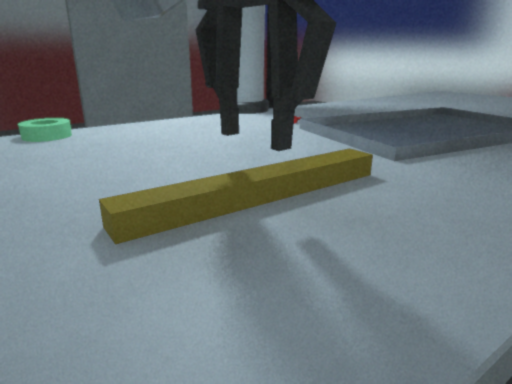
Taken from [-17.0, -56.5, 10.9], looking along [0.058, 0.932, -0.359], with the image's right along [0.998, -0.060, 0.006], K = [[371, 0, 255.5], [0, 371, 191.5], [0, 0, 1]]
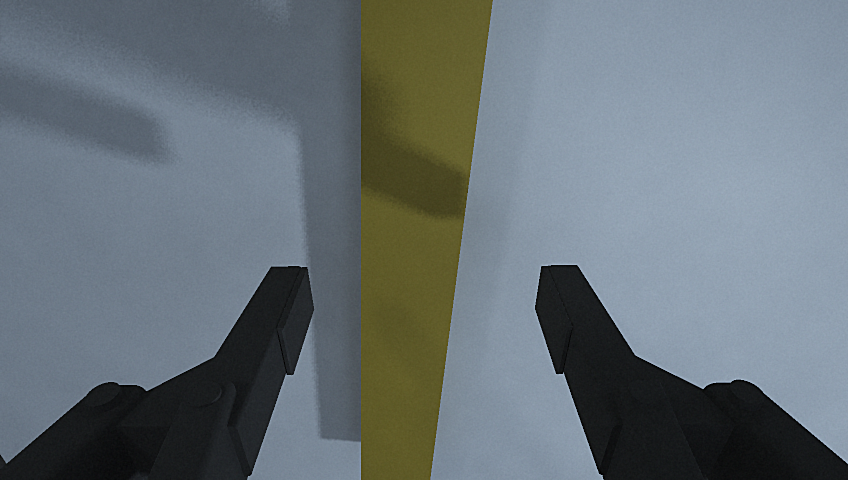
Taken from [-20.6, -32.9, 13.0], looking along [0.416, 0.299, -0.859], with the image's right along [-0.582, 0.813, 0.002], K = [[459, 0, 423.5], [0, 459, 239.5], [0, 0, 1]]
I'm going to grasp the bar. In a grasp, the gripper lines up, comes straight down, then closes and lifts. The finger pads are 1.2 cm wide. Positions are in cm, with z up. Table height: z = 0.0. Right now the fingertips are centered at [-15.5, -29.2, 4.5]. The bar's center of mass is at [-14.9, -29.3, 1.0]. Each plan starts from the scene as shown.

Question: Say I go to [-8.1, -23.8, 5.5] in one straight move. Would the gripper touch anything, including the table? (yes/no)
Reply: no

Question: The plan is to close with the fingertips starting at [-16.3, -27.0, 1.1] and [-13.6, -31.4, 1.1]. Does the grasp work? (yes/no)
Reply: yes

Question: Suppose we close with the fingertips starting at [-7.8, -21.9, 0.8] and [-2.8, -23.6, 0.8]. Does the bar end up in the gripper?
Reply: No

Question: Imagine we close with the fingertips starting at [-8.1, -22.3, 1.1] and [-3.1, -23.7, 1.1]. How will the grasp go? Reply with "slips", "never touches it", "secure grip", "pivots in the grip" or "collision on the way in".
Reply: slips

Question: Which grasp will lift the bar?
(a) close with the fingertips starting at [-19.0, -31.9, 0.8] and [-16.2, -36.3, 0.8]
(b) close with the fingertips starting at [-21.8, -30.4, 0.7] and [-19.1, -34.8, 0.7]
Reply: (b)

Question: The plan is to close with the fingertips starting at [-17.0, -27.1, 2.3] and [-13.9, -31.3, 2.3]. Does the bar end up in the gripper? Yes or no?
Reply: No

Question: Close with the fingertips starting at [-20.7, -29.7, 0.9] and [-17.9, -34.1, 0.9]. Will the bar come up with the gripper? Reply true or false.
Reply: true

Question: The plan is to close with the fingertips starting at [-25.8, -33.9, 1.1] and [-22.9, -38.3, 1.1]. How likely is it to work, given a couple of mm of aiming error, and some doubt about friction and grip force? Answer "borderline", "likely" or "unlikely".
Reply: likely

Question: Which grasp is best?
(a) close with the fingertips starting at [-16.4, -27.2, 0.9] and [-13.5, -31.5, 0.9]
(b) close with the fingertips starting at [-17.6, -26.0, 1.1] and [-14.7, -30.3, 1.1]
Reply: (a)
